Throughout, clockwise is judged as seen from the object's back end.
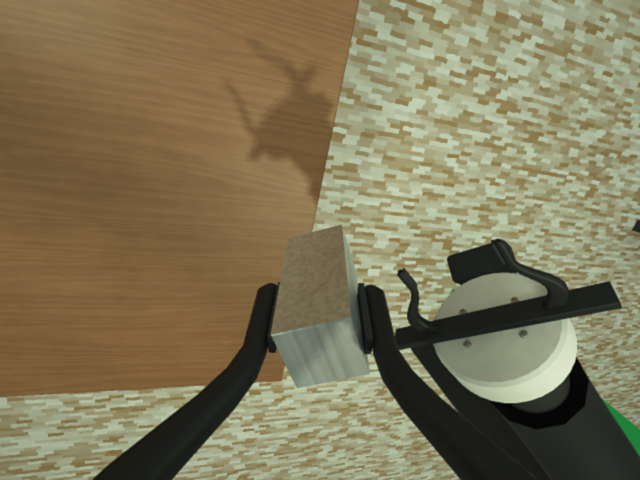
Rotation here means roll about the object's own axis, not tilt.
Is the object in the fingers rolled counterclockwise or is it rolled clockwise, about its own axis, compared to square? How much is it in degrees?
17° counterclockwise
